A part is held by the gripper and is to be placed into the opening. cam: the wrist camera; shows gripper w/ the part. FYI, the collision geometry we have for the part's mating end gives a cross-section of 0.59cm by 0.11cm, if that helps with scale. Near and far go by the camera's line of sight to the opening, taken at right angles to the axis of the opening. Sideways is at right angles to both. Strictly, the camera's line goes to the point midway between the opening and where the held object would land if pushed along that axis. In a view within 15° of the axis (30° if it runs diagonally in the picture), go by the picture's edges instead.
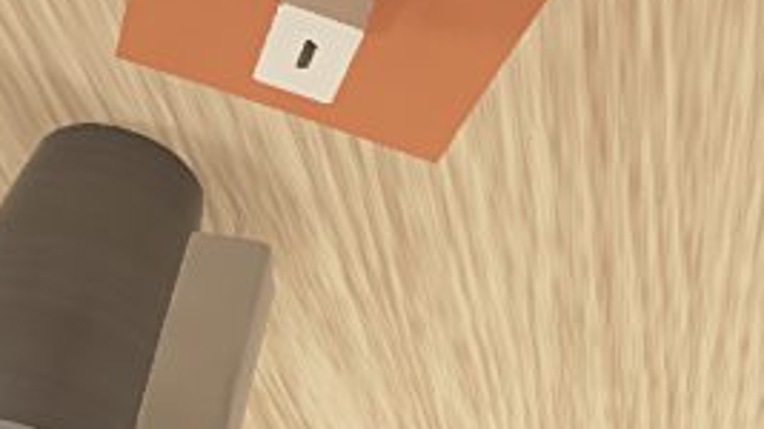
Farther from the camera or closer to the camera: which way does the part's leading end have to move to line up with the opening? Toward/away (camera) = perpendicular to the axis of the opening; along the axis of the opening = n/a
closer
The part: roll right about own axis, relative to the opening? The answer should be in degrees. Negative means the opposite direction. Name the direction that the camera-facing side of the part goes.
-15
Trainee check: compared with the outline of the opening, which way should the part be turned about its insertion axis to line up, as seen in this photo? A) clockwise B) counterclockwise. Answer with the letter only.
A
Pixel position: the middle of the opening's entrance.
(306, 55)
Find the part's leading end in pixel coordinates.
(244, 226)
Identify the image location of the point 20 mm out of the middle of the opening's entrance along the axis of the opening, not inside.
(271, 165)
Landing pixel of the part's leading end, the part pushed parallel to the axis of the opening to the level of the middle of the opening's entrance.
(297, 61)
